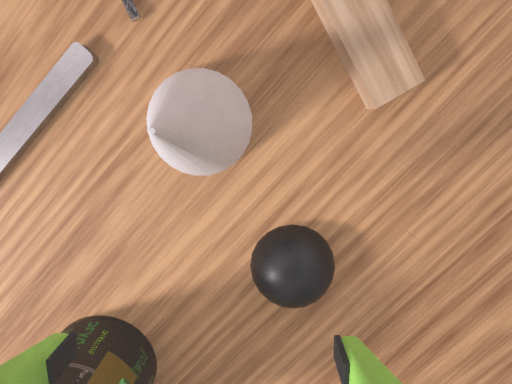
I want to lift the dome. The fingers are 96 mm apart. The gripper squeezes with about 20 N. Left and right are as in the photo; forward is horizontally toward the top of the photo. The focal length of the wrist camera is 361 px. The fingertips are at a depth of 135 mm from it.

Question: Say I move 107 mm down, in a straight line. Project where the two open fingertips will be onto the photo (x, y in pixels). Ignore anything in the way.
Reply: [157, 242] and [302, 243]

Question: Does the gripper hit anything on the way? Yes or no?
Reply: Yes

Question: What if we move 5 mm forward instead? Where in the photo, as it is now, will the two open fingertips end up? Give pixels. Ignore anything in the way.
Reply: [76, 329] and [334, 332]

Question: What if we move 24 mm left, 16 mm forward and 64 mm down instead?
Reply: [90, 242] and [267, 243]

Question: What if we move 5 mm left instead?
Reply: [64, 342] and [320, 344]

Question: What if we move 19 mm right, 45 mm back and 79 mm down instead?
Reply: [179, 327] and [335, 329]

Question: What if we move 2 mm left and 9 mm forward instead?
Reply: [69, 319] and [329, 321]

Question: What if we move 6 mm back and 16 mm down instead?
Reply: [98, 330] and [325, 332]

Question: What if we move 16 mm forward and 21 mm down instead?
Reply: [98, 277] and [325, 279]
